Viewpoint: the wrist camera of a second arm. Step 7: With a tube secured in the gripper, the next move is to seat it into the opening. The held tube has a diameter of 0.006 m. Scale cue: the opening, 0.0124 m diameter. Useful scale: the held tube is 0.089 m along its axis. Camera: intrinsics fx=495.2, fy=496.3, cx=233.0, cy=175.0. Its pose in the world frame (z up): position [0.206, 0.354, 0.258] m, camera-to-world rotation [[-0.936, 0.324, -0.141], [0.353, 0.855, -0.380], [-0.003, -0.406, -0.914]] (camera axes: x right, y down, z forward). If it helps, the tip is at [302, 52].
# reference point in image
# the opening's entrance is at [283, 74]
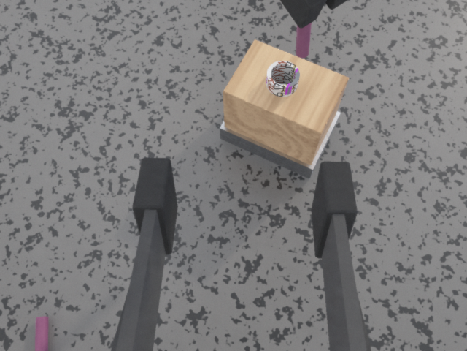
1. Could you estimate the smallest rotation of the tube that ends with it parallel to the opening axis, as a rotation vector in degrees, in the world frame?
[-1, -5, 0]
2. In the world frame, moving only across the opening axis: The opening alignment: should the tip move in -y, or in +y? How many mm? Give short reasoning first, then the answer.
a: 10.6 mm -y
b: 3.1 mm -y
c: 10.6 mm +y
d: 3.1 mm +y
Move right ≈ -7.1 mm, along [-0.85, 0.52, 0.00]
Move away from the camera ≈ -0.7 mm, along [-0.52, -0.85, 0.00]
y: -7.1 × 0.52 + -0.7 × -0.85 = -3.1 mm
=> b
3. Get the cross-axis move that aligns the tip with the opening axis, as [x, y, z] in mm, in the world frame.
[6.4, -3.1, 0.0]
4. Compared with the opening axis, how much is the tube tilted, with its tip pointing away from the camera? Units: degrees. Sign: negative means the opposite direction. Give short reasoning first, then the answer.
Tip at [302, 52]
10 mm back along its center line: [303, 38]
If it were straight, that would be at [305, 38]
The difference has a component of 0.7 px toward the camera
At about 1.82 px/mm, that's 0.7 / 1.82 = 0.4 mm
Its top leans asin(0.4 / 10) = 2° that way, so its tip points away from the camera
=> +2
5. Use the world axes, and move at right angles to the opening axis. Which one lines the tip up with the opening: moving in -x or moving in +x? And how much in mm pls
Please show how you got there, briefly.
Move right ≈ -7.1 mm, along [-0.85, 0.52, 0.00]
Move away from the camera ≈ -0.7 mm, along [-0.52, -0.85, 0.00]
x: -7.1 × -0.85 + -0.7 × -0.52 = 6.4 mm
=> +x, 6.4 mm
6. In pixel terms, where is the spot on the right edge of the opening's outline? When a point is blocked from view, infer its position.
[295, 75]
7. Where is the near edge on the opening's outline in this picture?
[281, 84]
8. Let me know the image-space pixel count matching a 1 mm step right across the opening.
2.0
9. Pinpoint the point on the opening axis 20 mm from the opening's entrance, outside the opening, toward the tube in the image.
[287, 47]
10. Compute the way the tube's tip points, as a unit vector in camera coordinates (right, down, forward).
[0.09, 0.38, 0.92]
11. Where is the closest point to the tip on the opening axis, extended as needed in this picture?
[286, 51]
